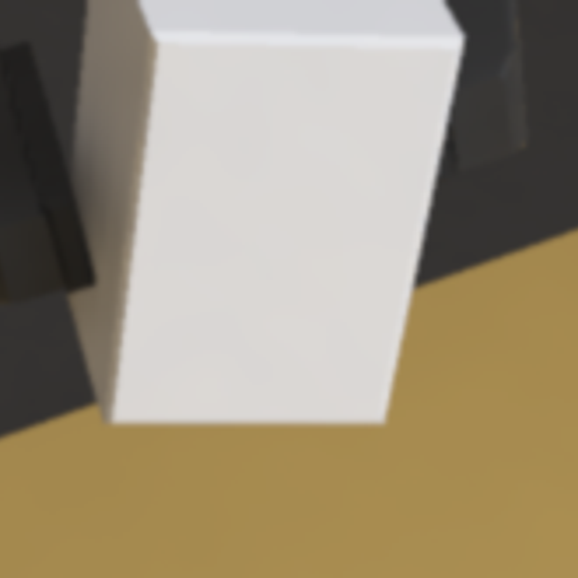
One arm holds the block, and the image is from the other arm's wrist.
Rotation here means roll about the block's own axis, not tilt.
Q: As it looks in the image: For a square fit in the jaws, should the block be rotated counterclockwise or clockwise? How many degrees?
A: Counterclockwise, 19 degrees
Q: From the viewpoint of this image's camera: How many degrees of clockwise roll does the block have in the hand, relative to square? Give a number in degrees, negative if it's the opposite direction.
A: 19
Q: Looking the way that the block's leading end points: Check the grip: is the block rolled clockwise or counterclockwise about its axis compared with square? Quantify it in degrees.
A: Counterclockwise, 19 degrees
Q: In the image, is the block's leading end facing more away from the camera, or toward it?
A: Toward
